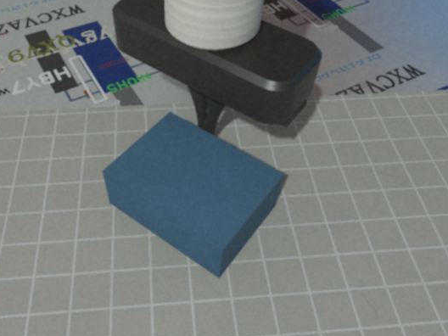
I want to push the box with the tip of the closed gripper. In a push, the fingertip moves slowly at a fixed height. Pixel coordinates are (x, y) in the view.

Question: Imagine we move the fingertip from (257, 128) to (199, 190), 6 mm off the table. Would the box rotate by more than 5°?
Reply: No
